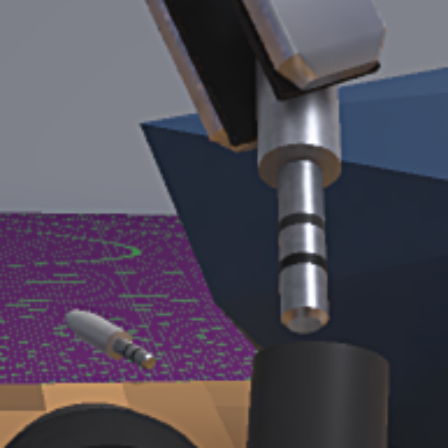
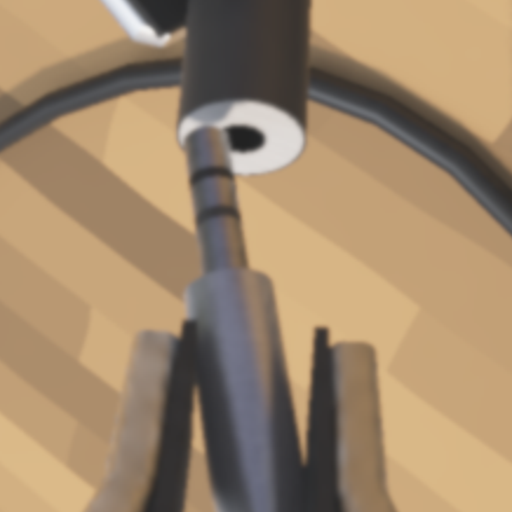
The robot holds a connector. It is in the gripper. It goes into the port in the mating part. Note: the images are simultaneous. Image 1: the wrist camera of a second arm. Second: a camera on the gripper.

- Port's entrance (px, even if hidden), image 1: [320, 364]
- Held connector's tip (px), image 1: [304, 324]
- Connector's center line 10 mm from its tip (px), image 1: [301, 211]
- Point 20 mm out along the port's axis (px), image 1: [333, 125]
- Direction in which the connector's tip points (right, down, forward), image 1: [0.04, 0.88, -0.47]
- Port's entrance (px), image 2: [241, 138]
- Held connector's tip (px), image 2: [204, 134]
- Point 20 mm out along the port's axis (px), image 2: [225, 365]
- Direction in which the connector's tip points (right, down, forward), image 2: [-0.16, -0.83, 0.54]
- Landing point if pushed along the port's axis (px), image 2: [206, 115]
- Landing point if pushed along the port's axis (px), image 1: [303, 347]

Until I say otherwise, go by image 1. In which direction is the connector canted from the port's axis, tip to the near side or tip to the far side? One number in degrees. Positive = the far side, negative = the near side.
-10

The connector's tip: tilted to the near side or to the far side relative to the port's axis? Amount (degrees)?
10° to the near side

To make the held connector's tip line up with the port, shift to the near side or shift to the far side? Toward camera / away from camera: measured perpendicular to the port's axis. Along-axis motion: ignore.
Far side

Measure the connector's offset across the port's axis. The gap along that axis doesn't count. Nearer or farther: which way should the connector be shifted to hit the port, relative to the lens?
Farther

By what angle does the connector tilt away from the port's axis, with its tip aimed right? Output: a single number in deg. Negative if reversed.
5

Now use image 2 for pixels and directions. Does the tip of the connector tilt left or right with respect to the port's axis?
Left

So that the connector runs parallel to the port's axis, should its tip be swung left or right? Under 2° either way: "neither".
Right
